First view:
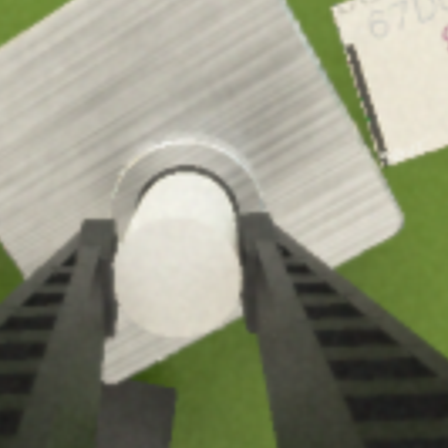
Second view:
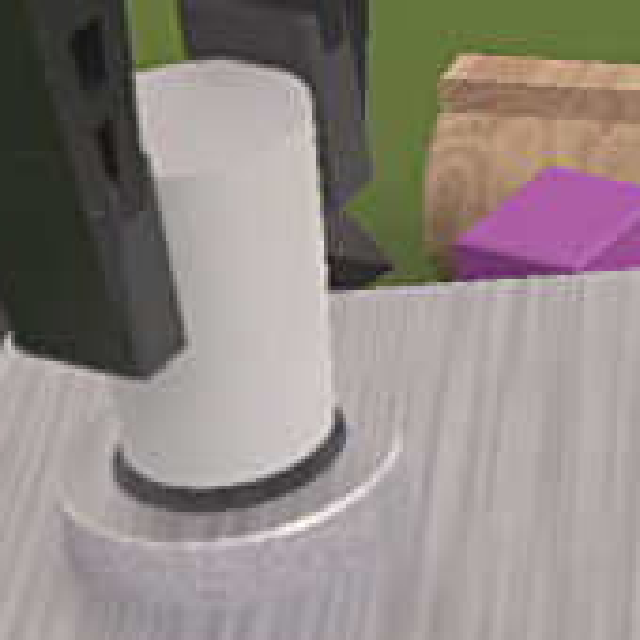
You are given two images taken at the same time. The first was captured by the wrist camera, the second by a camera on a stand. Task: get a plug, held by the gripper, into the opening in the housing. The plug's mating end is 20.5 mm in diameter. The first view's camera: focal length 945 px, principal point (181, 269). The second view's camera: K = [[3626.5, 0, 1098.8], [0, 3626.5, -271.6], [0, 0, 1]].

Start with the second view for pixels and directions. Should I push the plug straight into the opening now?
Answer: Yes. It's lined up and straight, so guide it straight in.
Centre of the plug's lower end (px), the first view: (186, 218)
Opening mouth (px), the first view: (186, 216)
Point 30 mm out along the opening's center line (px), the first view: (177, 271)
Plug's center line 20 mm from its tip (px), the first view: (180, 254)
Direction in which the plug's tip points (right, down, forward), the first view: [0.06, -0.37, 0.93]
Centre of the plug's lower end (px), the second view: (228, 428)
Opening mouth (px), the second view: (229, 446)
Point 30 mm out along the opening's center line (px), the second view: (188, 153)
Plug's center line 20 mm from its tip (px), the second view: (200, 234)
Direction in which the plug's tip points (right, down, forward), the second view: [0.03, 0.93, 0.37]
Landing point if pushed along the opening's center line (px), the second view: (231, 447)
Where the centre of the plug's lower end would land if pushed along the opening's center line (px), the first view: (186, 215)
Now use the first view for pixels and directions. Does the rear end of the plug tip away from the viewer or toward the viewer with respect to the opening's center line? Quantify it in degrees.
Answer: 0 degrees
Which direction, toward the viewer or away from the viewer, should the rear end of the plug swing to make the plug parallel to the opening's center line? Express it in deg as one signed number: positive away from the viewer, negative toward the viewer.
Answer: 0
